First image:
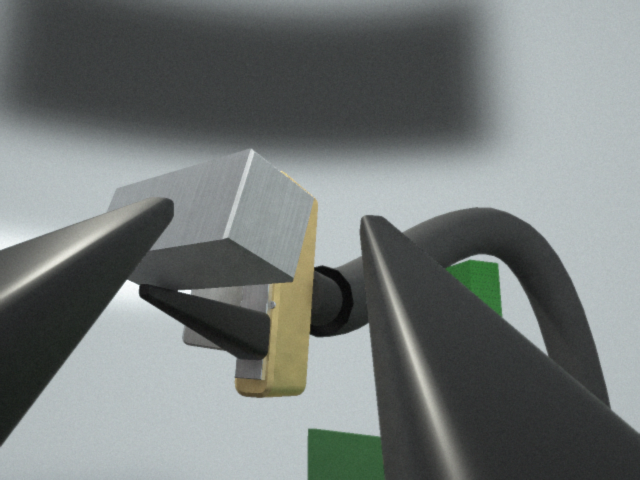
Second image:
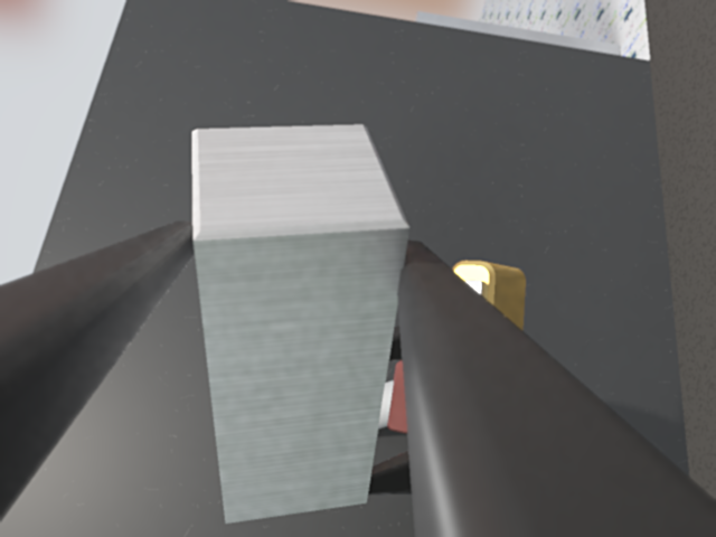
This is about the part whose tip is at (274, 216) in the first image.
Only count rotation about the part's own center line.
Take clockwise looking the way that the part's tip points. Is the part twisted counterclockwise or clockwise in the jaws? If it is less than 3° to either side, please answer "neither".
Counterclockwise
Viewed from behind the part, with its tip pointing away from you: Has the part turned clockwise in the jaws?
No
